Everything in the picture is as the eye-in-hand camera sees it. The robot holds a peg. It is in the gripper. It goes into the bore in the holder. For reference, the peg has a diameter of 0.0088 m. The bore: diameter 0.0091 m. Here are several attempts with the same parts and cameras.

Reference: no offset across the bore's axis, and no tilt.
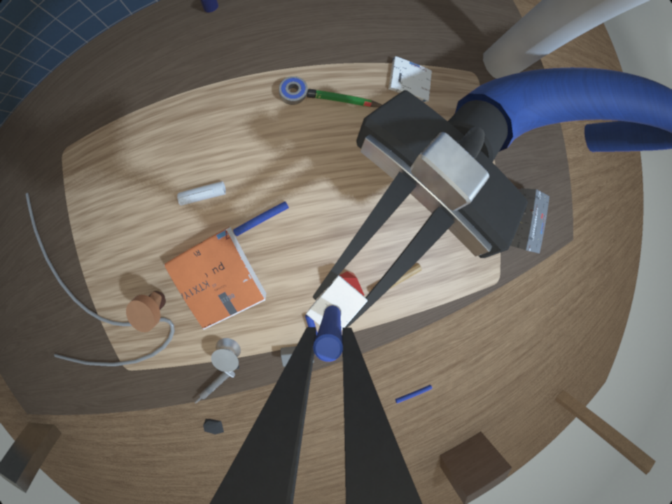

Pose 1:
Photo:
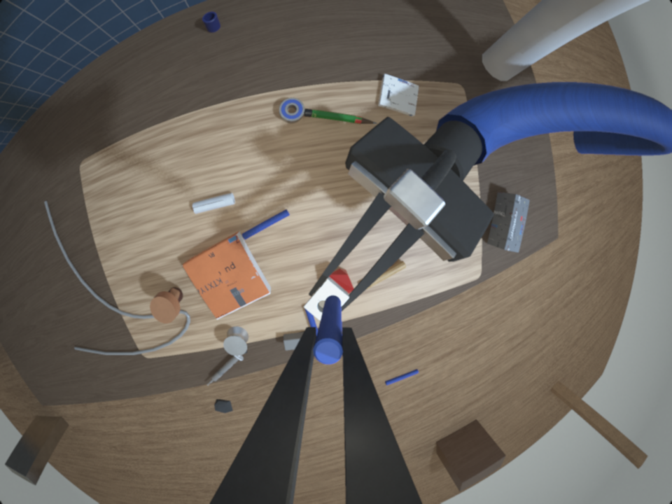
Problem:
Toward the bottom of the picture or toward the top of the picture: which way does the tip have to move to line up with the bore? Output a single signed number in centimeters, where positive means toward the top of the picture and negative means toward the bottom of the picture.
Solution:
-1.16
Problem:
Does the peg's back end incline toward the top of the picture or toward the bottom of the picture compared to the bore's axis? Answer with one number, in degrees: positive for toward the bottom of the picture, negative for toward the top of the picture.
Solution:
4
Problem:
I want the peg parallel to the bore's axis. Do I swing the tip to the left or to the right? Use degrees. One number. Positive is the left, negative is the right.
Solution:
0

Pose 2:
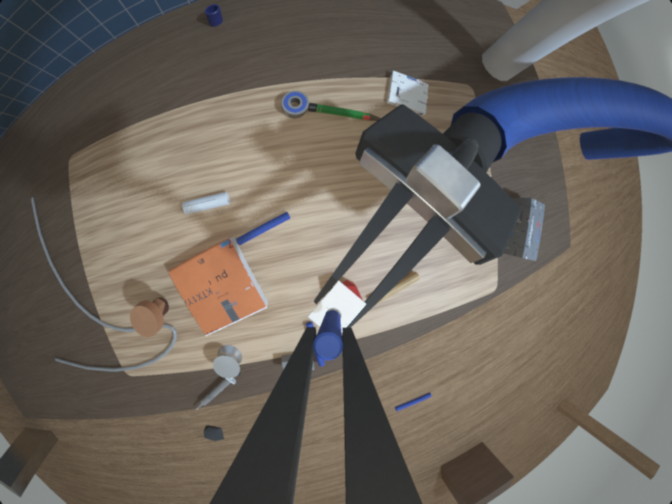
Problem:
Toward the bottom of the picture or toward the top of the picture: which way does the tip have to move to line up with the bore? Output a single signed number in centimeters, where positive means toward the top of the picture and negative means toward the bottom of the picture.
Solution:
0.00
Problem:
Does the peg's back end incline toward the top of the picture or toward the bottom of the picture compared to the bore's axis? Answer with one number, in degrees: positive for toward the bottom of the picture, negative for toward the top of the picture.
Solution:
0
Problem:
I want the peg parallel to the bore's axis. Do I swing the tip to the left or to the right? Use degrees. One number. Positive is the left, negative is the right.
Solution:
0
